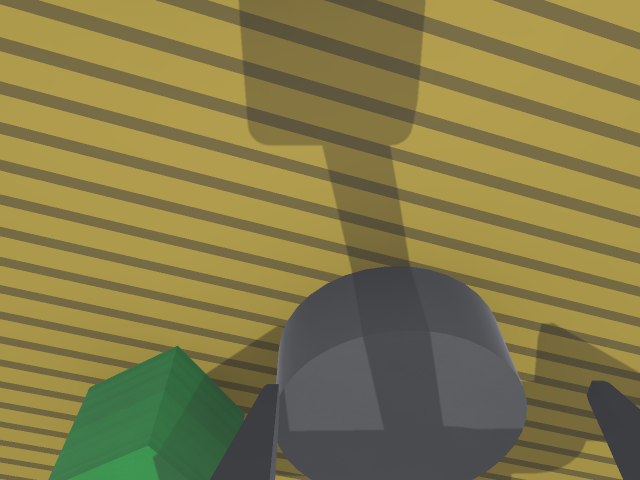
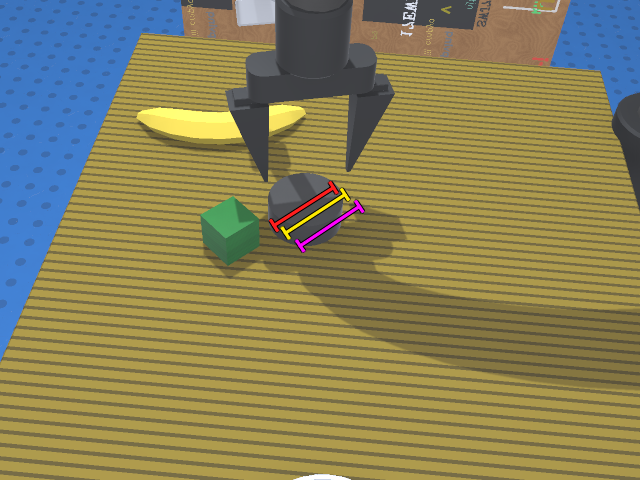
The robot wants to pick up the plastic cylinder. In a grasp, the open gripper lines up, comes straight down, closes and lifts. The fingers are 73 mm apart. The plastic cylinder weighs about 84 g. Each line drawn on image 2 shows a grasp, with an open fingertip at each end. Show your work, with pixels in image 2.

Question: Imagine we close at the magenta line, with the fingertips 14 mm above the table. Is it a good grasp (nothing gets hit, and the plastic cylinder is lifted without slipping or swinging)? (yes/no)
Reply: Open fingertips: (300, 245) and (359, 206)
Way in: clear.
The fingers overlap it by 13 mm from their tips.
They meet a corner or a slope.
That's too steep for friction to hold.
Answer: no
